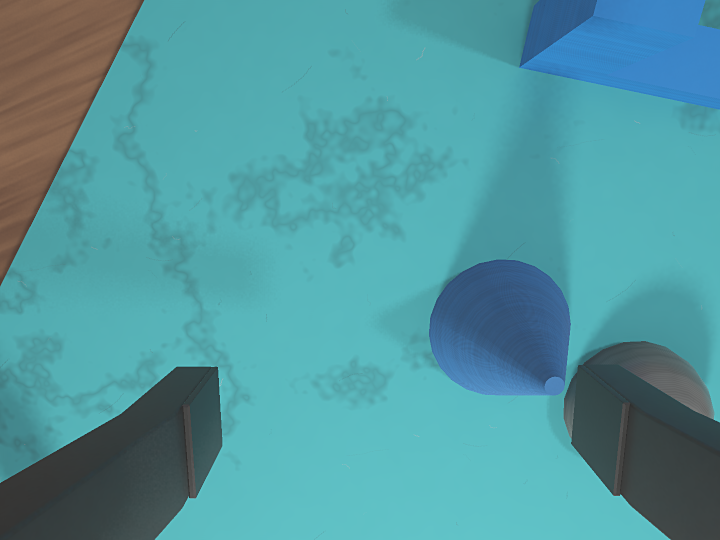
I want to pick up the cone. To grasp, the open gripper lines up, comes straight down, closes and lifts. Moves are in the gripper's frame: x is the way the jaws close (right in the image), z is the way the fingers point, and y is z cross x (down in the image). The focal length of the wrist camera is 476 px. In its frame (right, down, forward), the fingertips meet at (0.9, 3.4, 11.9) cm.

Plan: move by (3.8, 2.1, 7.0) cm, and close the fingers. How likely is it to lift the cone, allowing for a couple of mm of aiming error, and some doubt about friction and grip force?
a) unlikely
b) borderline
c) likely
b
